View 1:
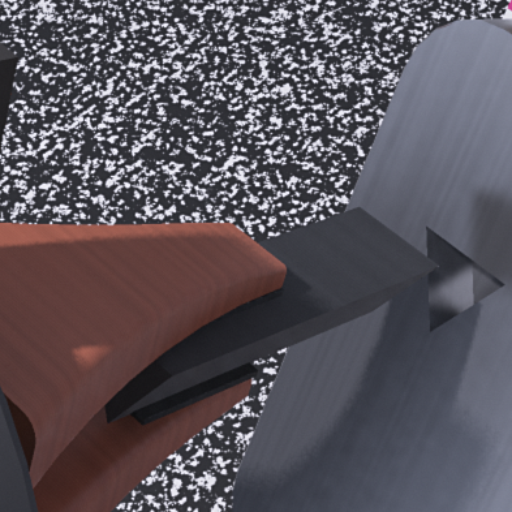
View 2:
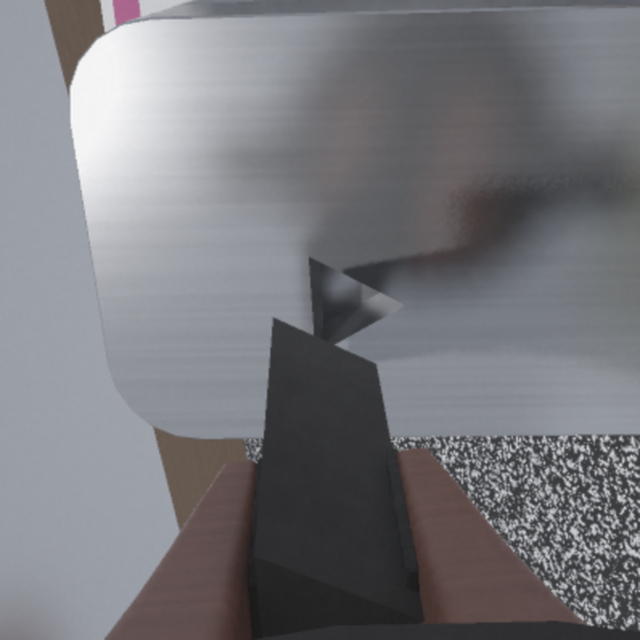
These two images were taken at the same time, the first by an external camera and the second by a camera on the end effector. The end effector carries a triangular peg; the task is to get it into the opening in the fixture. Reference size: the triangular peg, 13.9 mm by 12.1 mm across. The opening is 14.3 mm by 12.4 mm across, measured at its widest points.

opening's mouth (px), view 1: (453, 281)
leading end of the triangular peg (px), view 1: (389, 261)
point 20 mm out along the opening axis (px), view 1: (357, 302)
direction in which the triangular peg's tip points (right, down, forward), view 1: [0.66, -0.24, 0.71]
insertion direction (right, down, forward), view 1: [0.64, -0.11, 0.76]
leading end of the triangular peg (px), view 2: (310, 368)
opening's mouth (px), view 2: (343, 306)
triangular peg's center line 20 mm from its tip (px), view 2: (312, 453)
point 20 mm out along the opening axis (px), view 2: (327, 377)
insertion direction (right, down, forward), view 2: [0.02, -0.34, 0.94]
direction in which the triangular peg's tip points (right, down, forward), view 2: [-0.11, -0.31, 0.94]
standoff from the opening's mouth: 12.1 mm
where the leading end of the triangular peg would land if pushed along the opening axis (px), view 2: (321, 326)
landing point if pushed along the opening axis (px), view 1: (446, 250)
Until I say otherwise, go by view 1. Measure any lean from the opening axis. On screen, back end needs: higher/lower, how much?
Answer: Higher, 7°
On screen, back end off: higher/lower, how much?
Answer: Lower, 7°
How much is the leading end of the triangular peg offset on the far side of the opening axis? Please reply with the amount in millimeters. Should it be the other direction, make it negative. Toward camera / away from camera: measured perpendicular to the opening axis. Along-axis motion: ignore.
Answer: 0.0
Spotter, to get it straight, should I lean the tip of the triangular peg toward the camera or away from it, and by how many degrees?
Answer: Away from the camera, 4°
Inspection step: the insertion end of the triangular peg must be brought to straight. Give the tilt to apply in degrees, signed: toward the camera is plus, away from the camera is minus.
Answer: -4°
